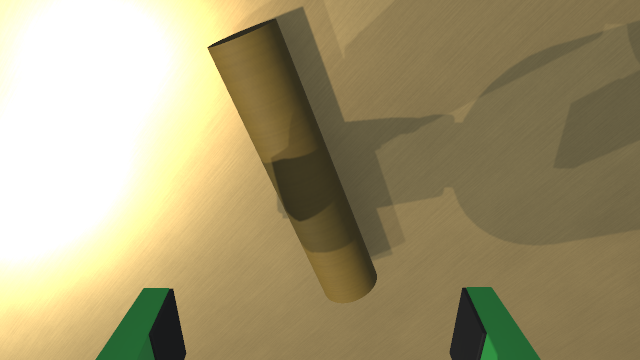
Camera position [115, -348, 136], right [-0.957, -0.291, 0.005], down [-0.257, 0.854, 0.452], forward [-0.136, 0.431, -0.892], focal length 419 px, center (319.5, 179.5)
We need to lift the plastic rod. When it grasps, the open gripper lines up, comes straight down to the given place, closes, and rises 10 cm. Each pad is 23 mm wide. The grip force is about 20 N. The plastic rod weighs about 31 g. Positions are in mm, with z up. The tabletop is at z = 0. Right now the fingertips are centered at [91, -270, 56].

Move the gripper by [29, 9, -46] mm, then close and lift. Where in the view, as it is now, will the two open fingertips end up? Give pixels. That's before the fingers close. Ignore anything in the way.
[131, 226] and [331, 225]

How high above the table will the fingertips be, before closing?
10 mm

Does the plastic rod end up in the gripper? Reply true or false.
false

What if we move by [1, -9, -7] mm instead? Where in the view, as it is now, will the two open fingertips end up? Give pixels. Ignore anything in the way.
[188, 275] and [457, 274]

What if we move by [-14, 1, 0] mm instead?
[232, 335] and [501, 334]

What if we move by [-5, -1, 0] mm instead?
[201, 323] and [475, 322]

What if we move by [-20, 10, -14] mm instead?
[253, 325] and [486, 324]
